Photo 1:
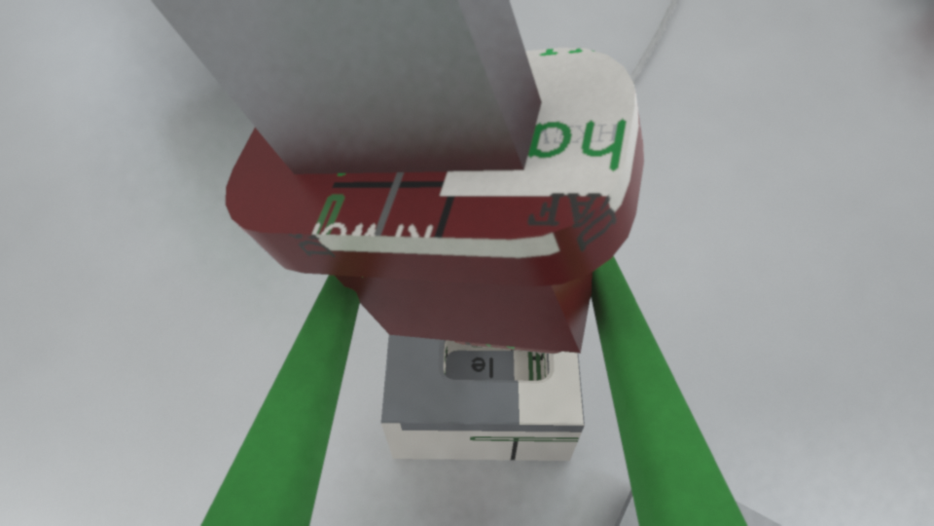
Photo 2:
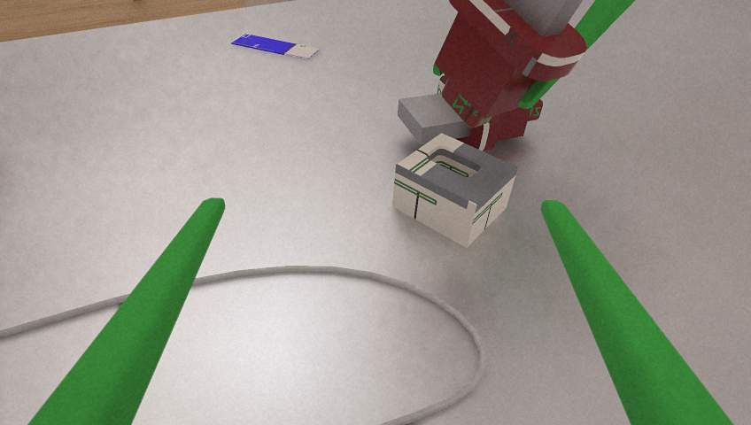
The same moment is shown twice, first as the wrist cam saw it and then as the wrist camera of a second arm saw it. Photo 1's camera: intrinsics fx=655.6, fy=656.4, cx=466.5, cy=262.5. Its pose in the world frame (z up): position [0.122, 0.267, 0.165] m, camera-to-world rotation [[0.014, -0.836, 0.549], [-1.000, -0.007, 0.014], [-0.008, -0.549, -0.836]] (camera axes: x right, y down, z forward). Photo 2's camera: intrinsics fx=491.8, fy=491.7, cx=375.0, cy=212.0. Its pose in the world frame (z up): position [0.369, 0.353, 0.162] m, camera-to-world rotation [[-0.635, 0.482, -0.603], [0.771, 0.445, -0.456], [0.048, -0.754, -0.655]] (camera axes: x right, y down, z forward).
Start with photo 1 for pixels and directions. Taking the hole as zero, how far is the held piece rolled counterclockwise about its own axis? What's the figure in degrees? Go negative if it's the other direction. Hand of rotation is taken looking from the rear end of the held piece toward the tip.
-14

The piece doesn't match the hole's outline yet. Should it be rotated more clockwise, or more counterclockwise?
It should be rotated more counterclockwise.

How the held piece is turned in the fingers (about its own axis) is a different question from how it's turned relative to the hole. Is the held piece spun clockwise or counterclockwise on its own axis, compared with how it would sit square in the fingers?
clockwise

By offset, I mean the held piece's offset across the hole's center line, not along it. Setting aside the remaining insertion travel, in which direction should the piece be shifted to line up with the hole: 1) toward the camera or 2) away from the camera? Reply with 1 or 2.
2

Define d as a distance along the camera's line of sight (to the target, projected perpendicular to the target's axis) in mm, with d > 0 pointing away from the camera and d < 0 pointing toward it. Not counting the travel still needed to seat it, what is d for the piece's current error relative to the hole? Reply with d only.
-5.1

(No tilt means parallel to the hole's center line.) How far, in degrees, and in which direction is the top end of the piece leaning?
18° to the left

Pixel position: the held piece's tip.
[514, 320]

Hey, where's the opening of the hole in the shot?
[496, 351]

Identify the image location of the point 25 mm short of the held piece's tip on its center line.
[474, 250]

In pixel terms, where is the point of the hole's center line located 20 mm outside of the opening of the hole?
[498, 309]

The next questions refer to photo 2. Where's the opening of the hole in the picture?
[454, 160]

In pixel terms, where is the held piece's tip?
[464, 108]

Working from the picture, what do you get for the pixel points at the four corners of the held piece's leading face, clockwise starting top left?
[439, 94], [458, 89], [489, 122], [470, 128]

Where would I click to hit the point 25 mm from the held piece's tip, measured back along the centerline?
[489, 64]

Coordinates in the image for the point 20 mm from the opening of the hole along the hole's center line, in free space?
[461, 124]

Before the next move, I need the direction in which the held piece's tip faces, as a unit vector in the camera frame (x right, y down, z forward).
[-0.28, 0.57, 0.77]

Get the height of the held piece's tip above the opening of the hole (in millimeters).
25.3 mm

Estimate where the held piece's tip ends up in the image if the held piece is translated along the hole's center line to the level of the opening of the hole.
[455, 154]

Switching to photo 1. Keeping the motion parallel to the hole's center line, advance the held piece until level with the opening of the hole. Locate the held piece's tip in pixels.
[508, 372]
